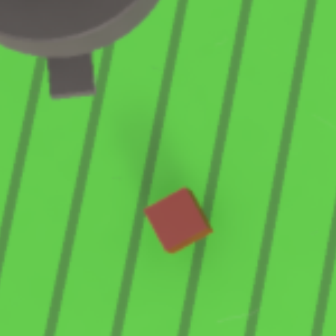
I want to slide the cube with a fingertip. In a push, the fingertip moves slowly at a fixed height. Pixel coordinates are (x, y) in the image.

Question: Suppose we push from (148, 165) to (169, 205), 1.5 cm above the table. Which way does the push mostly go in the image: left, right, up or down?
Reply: down

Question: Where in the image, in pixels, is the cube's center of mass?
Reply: (178, 220)

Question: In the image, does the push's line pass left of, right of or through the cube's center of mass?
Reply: Through it

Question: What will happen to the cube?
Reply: It slides along with almost no turn.
